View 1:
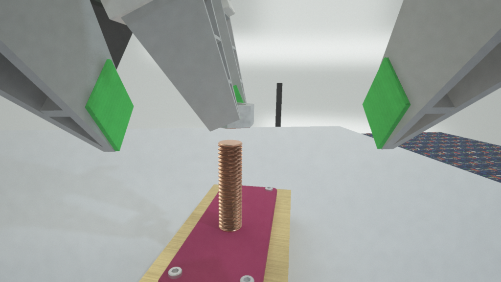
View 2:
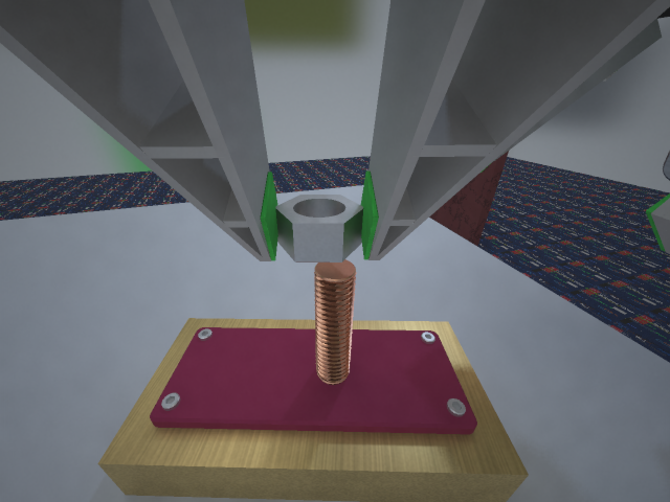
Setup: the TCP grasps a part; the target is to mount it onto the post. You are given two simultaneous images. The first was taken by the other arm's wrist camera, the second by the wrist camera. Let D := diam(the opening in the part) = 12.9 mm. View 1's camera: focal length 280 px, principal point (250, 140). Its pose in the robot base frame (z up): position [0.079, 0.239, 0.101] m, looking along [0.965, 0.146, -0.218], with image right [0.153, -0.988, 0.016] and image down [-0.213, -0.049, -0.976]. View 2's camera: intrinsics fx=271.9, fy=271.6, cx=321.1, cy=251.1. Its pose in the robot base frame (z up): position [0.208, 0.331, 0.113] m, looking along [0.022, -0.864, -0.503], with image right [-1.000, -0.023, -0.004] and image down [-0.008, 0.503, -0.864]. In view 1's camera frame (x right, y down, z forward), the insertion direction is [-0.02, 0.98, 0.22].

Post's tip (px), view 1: (230, 142)
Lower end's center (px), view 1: (232, 125)
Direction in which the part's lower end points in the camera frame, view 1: [-0.02, 0.98, 0.22]
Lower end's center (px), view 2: (319, 243)
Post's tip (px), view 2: (335, 267)
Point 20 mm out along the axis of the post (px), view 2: (336, 198)
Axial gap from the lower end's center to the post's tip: 8 mm
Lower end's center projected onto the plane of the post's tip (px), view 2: (320, 267)
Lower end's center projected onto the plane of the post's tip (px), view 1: (232, 140)

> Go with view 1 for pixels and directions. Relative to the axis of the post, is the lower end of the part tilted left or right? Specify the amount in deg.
0°

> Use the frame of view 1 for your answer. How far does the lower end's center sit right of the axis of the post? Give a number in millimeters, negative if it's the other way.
1

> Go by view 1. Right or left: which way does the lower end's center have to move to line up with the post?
Left

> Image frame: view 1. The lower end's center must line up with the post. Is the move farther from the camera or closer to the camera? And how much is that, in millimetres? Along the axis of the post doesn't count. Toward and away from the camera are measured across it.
Closer, 4 mm

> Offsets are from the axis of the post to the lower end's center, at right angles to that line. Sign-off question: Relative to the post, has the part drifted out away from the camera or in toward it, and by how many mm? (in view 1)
Out away from the camera, 4 mm
